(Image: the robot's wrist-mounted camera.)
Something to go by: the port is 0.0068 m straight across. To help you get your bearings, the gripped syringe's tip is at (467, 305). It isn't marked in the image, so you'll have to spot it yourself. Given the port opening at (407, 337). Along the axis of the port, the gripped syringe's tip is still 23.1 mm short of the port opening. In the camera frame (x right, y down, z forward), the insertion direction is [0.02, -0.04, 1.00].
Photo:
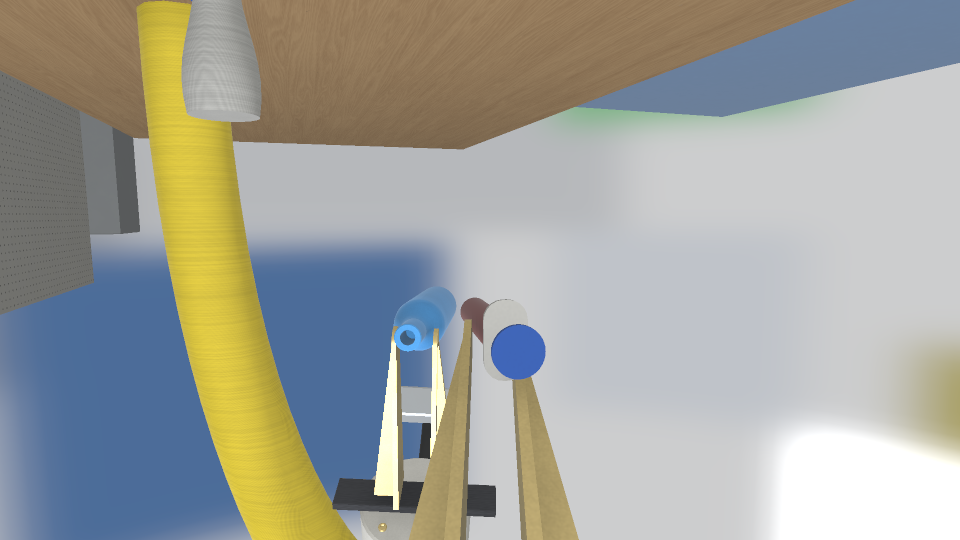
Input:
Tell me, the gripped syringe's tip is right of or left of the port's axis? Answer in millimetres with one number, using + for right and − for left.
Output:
28
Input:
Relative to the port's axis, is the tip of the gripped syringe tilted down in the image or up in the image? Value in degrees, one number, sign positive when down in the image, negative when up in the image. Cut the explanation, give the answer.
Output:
0
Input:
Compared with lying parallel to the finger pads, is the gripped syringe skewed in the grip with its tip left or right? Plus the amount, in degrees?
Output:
left, 10 deg
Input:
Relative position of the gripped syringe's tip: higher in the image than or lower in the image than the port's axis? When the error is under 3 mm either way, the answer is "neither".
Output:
higher
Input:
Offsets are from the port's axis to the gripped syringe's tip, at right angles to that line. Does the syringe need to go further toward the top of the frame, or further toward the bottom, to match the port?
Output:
Further toward the bottom
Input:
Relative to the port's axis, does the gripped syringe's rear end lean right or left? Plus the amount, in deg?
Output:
right, 10 deg
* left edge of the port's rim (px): (399, 337)
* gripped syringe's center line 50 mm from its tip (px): (487, 323)
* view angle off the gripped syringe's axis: 10 deg
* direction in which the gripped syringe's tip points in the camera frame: [-0.15, -0.05, 0.99]
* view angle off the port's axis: 13 deg
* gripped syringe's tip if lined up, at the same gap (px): (398, 347)
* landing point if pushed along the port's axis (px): (469, 299)
